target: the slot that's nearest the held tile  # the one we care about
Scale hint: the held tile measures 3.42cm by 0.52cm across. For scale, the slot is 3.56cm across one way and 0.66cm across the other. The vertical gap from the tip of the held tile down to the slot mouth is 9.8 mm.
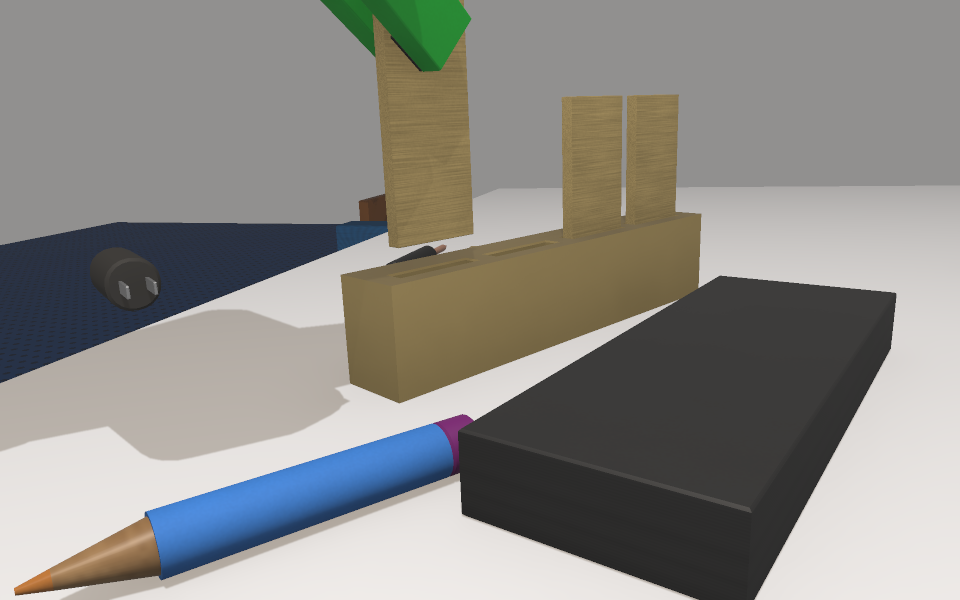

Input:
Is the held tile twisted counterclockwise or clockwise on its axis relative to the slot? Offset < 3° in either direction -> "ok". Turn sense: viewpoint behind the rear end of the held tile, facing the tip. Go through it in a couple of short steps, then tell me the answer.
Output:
Across its tip, its midline runs from x=393, y=247 to x=468, y=233
Matched to the slot, that would run from x=393, y=247 to x=468, y=233
So it's rolled about 0°
Answer: ok
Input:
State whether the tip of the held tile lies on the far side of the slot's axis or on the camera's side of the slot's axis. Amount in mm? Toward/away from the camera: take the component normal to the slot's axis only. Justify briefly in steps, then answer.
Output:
Tip at x=432, y=240, slot at x=435, y=267
Gap along the axis ≈ 9.8 mm
Pushed straight in, it lands at x=434, y=267
Its miss has a component of 0.3 px towards the camera
Scale that way ≈ 0.58 px/mm
Offset = 0.3 / 0.58 = 0.5 mm
Answer: 0.5 mm to the camera's side
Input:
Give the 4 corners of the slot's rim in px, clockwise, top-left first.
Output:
x=389, y=275, x=465, y=258, x=477, y=260, x=401, y=277
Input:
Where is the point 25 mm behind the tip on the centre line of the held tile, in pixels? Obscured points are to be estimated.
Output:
x=428, y=167
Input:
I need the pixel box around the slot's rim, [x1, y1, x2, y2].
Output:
[389, 258, 477, 277]
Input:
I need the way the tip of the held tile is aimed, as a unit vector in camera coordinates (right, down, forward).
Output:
[0.04, 0.97, 0.25]
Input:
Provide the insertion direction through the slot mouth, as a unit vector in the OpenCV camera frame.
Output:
[0.04, 0.97, 0.25]
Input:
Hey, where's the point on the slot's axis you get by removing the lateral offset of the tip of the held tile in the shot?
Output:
x=433, y=239
